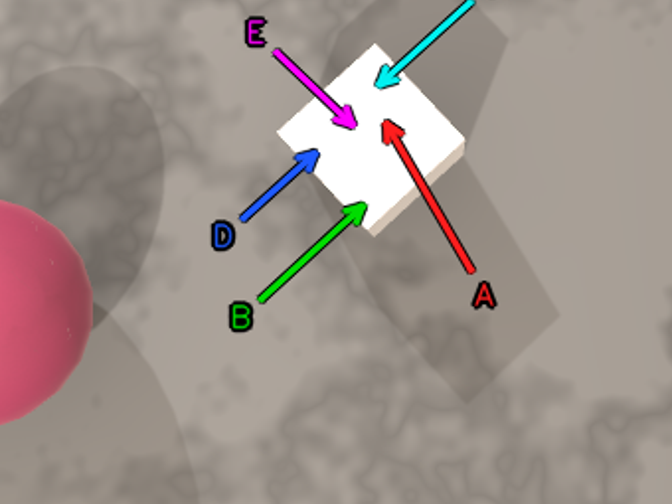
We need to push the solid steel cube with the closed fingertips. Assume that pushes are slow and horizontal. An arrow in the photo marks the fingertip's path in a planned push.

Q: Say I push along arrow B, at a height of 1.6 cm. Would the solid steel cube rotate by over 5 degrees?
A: Yes.
